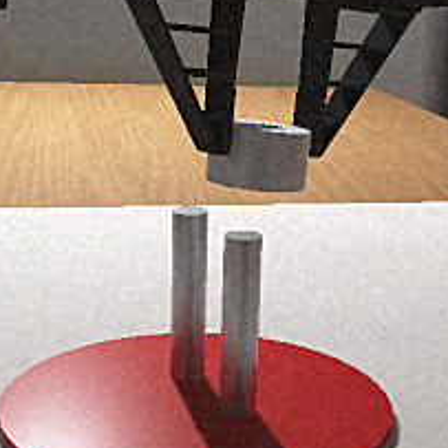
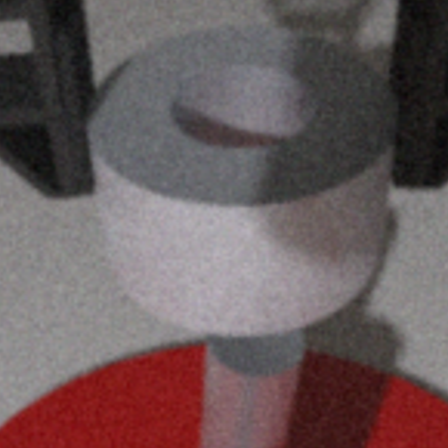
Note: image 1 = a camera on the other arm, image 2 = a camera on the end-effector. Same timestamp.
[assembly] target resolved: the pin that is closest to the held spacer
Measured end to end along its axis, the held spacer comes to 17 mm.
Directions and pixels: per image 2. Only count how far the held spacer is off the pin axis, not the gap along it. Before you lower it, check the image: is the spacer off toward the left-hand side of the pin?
Yes
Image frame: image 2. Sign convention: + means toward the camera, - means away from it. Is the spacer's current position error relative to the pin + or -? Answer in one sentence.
The error is -.
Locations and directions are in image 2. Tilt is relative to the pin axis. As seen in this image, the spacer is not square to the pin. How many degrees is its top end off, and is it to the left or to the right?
5 degrees, to the left
